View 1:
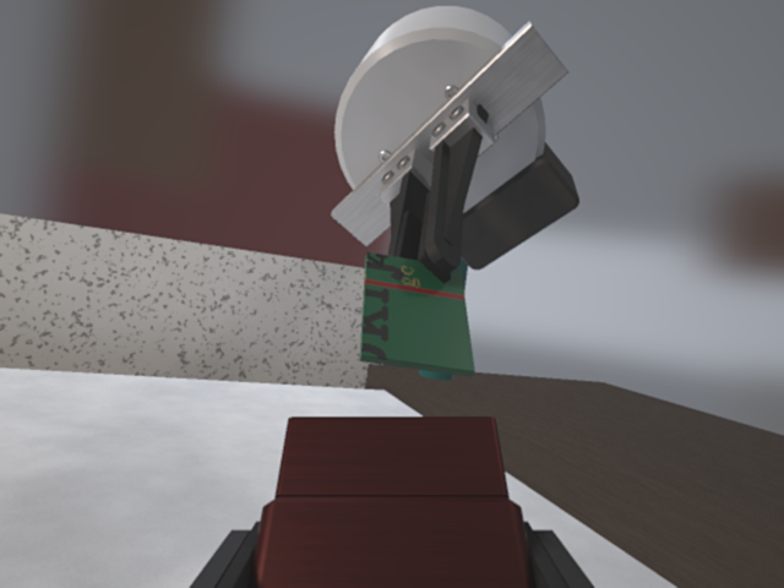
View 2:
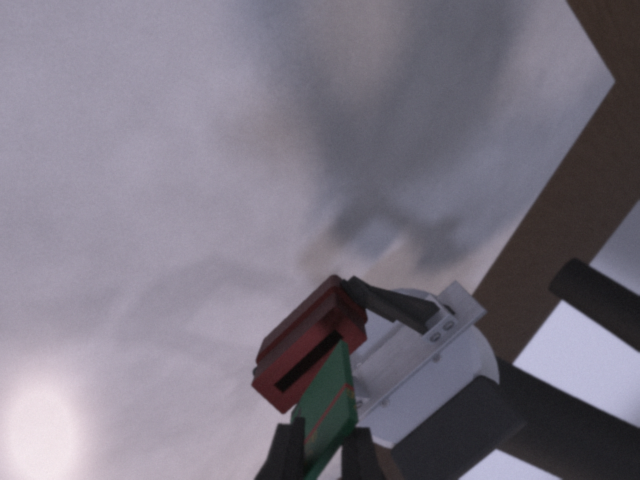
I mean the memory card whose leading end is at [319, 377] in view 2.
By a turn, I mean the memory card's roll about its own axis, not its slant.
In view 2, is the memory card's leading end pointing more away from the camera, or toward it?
Away

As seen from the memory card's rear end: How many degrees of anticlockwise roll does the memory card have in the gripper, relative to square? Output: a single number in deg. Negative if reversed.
-31

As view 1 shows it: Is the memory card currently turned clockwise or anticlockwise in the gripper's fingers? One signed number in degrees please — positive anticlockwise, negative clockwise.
31
